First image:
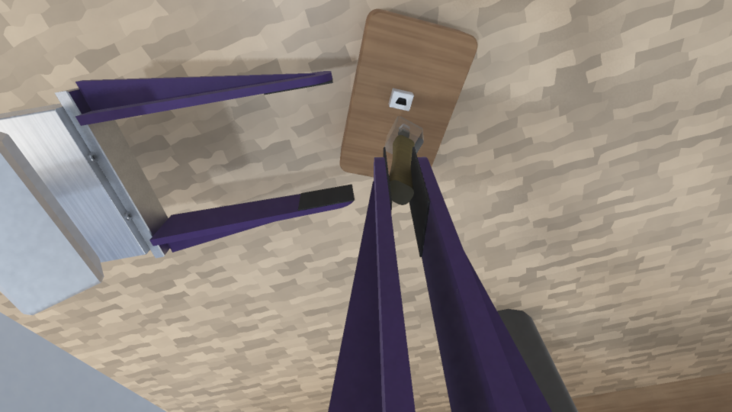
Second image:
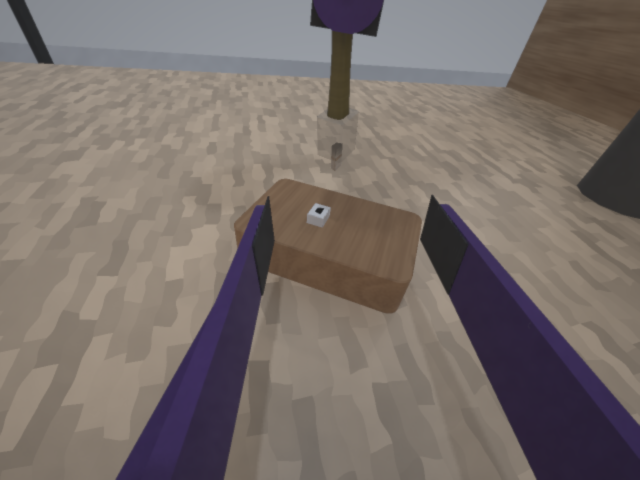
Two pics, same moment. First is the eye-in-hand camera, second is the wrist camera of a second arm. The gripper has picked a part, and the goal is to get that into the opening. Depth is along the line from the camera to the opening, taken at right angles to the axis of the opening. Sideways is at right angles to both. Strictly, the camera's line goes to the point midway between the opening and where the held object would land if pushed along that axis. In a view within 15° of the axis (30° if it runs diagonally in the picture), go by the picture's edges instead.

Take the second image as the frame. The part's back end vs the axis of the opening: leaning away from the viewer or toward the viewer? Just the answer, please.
Toward
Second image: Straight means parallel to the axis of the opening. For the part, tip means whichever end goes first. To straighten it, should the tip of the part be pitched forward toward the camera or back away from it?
The tip should be pitched forward toward the camera.
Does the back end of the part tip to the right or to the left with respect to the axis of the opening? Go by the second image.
Left
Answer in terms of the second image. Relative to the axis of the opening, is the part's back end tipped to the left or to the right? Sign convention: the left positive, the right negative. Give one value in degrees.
4
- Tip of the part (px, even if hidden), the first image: (405, 127)
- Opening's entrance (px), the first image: (401, 101)
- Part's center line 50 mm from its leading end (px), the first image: (401, 166)
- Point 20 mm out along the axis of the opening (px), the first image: (406, 112)
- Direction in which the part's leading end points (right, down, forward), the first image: [0.14, -0.52, 0.84]
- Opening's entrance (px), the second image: (319, 210)
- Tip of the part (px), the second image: (335, 167)
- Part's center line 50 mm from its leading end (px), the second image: (341, 45)
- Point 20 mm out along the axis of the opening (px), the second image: (322, 177)
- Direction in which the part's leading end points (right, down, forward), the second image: [0.00, 0.63, 0.78]
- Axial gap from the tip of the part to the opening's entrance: 27 mm
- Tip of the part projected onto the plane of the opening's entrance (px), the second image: (329, 212)
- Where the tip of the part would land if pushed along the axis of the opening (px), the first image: (399, 111)
